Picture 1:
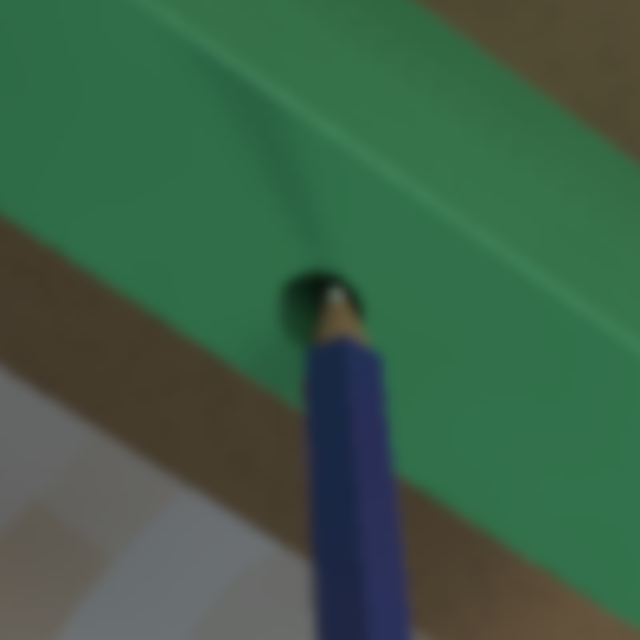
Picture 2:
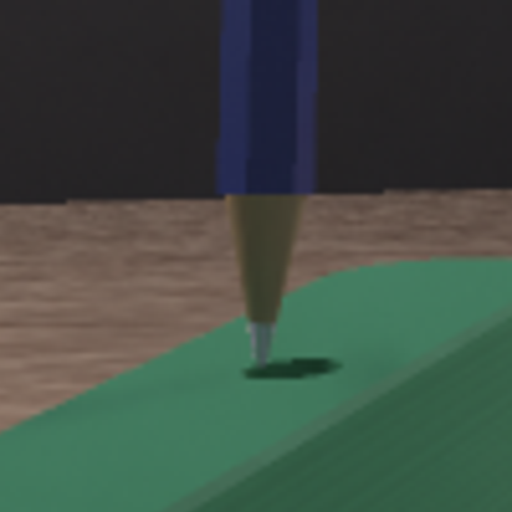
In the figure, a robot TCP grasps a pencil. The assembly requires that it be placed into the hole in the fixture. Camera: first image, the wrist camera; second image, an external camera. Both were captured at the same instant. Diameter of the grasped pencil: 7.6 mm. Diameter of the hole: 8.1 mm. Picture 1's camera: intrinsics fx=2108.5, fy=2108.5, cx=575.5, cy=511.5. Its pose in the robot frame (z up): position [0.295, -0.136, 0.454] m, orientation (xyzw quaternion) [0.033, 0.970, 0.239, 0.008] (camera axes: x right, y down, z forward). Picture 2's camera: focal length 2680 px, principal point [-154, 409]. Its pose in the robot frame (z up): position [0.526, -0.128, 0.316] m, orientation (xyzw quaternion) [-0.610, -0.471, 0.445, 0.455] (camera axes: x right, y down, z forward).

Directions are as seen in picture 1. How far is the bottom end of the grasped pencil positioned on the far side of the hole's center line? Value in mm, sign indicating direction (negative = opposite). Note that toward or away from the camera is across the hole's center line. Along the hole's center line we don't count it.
-2.5
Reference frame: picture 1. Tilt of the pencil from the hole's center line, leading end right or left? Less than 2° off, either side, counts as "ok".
Left
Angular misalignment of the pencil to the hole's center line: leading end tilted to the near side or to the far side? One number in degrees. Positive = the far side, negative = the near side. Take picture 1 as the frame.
-6
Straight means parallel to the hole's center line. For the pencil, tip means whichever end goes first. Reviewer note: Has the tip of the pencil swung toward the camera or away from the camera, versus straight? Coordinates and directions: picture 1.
The tip has swung 6° toward the camera.
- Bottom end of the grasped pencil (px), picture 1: [335, 291]
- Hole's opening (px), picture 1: [319, 311]
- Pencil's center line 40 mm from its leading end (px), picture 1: [355, 555]
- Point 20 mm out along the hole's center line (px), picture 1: [293, 403]
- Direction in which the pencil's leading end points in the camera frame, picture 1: [-0.13, -0.58, 0.80]
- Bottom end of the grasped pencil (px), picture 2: [261, 366]
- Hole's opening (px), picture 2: [291, 369]
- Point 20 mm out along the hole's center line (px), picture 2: [270, 118]
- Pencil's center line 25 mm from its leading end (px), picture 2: [269, 52]
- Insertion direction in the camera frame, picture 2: [0.12, 0.98, 0.19]
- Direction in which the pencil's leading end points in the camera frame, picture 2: [-0.02, 1.00, 0.05]
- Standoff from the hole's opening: 0.2 mm
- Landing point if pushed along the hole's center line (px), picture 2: [261, 369]
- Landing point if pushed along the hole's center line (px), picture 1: [335, 290]
